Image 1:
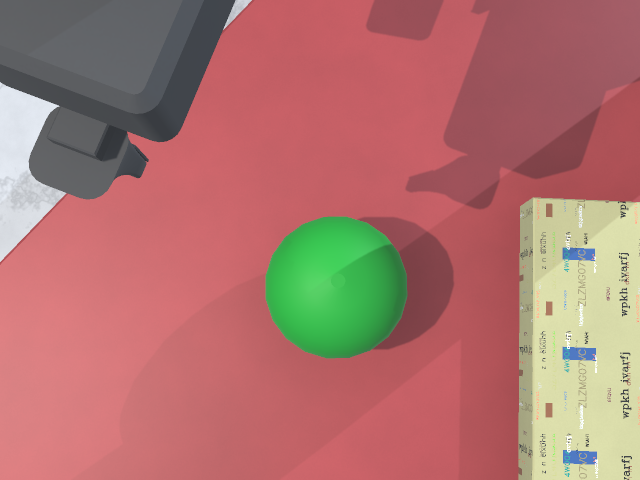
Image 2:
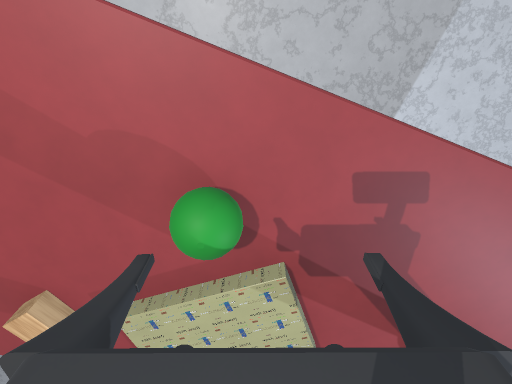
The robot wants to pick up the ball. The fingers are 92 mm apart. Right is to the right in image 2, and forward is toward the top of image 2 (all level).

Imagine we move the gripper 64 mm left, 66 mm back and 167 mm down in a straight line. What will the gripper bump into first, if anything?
The ball
